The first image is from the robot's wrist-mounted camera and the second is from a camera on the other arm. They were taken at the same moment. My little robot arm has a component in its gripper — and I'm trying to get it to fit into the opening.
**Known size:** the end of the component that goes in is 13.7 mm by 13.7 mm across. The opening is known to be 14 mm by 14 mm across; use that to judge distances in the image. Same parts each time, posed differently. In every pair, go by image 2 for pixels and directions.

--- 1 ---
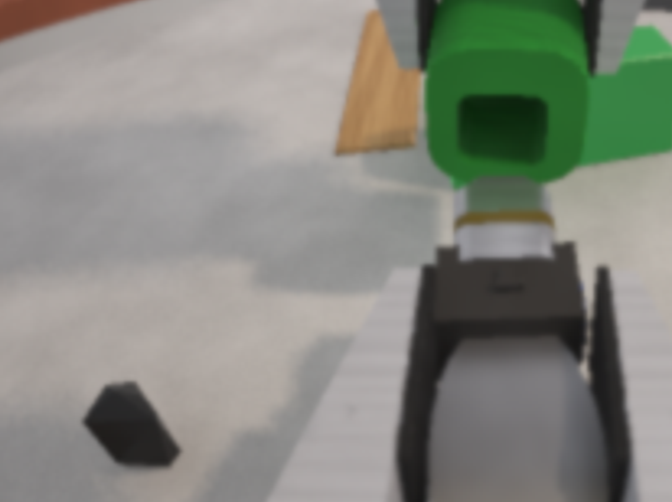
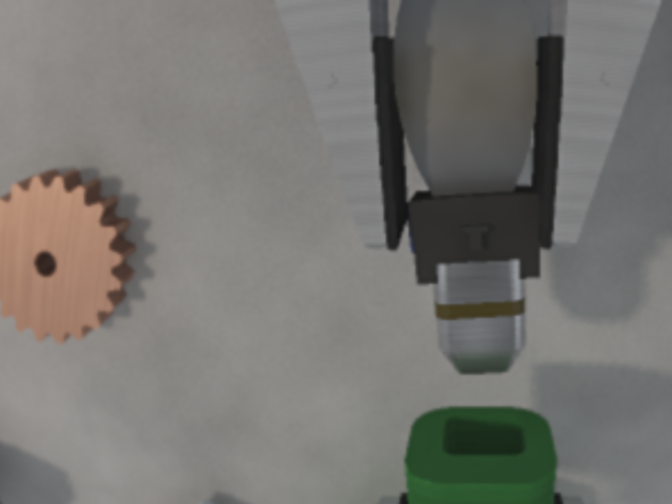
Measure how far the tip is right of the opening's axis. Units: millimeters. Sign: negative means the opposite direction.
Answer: 0

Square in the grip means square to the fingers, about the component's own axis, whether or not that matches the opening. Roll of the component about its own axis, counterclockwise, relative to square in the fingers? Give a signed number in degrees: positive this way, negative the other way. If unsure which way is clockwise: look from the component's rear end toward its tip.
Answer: +0.1

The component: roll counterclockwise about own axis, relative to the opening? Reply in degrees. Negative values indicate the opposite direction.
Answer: +1.1

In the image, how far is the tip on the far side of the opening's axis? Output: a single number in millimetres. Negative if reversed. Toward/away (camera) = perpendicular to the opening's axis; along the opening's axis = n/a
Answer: +3
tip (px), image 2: [483, 363]
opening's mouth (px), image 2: [484, 434]

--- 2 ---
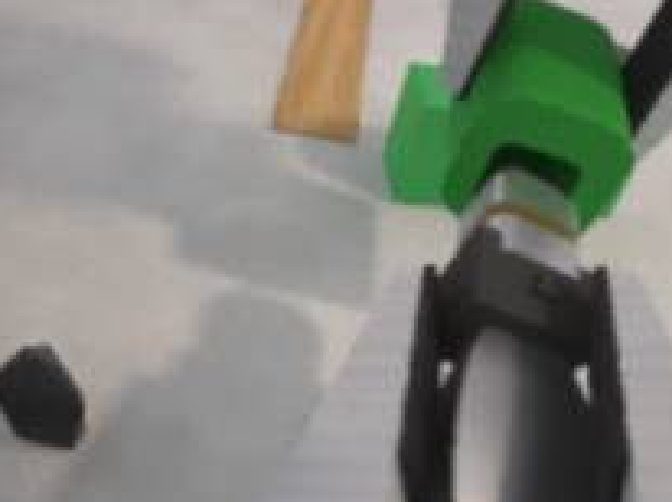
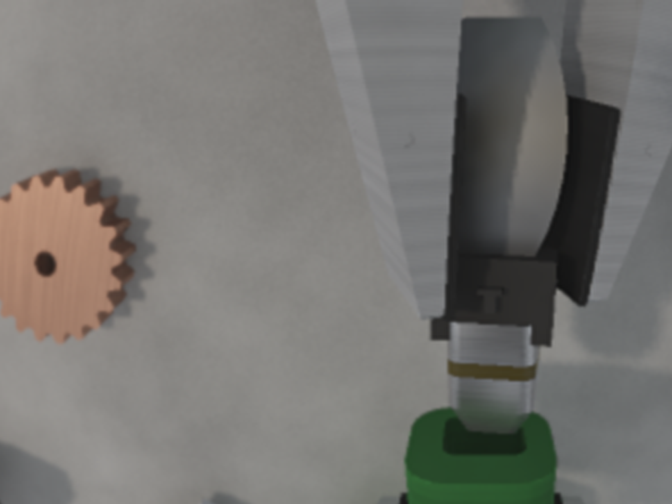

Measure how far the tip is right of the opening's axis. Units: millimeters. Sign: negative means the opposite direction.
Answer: +2

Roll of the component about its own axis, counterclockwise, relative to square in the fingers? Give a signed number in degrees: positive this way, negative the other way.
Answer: -30.8

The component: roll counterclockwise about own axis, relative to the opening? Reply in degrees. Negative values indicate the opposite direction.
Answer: -8.1

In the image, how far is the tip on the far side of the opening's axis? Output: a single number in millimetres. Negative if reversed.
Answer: 0
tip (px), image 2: [493, 420]
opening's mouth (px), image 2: [484, 434]

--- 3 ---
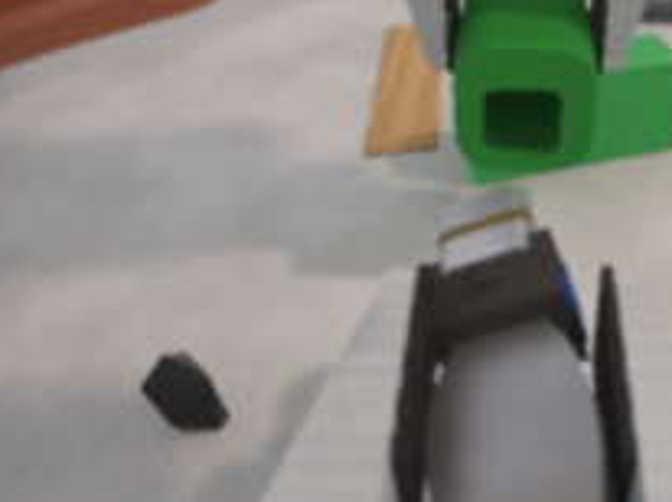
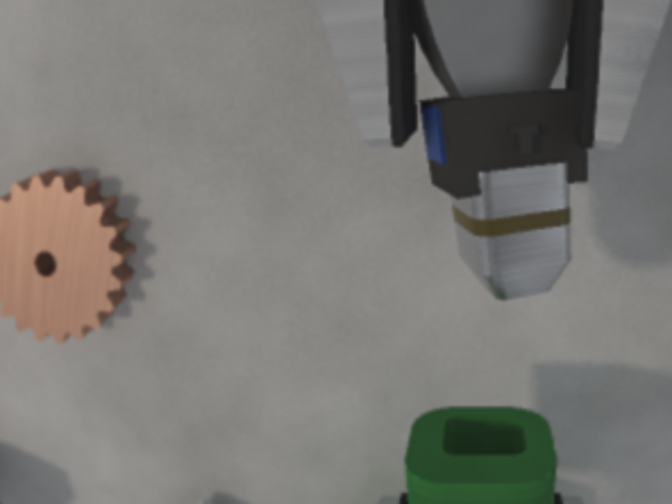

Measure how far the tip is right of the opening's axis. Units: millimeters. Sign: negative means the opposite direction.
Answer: +5

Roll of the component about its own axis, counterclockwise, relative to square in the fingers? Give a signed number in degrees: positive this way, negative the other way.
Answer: +18.7

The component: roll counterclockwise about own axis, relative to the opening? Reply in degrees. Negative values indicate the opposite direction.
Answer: +18.3

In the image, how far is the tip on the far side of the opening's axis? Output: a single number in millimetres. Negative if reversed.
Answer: -2
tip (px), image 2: [516, 286]
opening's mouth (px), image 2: [484, 434]

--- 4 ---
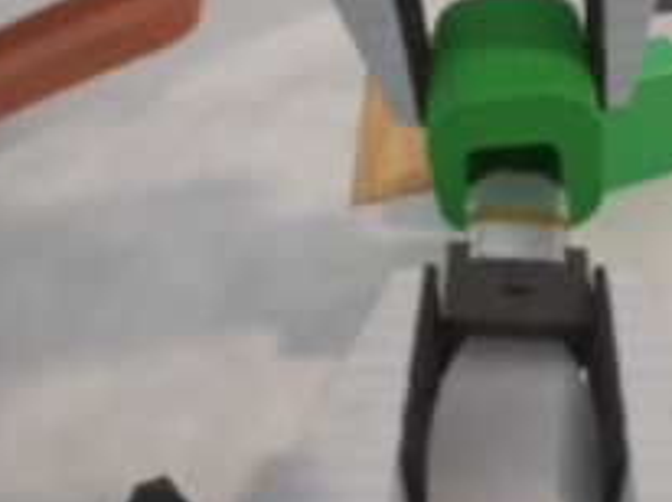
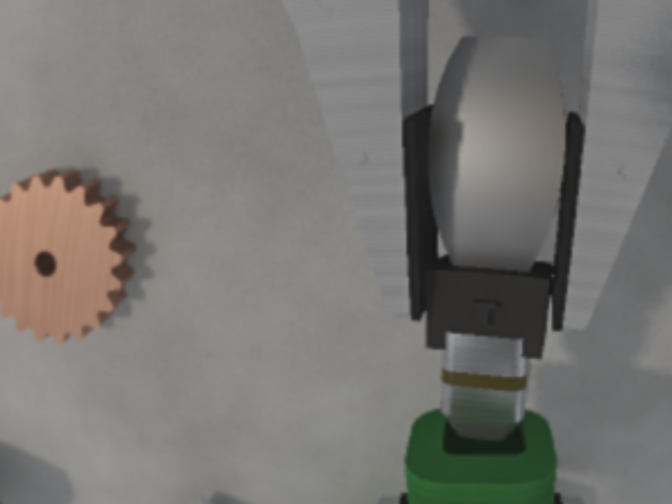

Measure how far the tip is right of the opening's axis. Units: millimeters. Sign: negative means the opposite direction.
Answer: 0

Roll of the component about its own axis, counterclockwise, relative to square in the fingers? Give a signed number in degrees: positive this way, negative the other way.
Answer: -3.6

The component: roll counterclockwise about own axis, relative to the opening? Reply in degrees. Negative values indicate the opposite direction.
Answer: -9.1

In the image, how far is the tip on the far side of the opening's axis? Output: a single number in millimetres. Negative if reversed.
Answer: +2
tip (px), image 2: [484, 427]
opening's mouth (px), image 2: [484, 434]
